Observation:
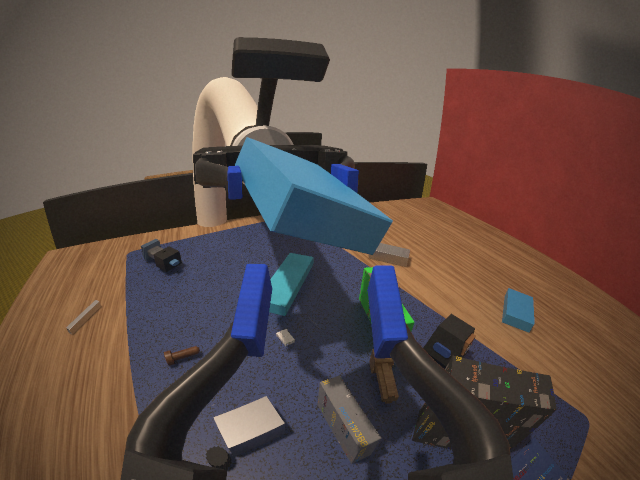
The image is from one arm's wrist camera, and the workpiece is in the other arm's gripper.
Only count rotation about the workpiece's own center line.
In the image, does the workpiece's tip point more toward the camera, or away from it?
Toward

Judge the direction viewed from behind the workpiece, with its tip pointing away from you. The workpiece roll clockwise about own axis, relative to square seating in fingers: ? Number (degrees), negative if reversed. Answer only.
-23

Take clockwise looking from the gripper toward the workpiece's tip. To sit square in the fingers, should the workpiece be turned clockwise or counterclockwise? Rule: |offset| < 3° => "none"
Clockwise
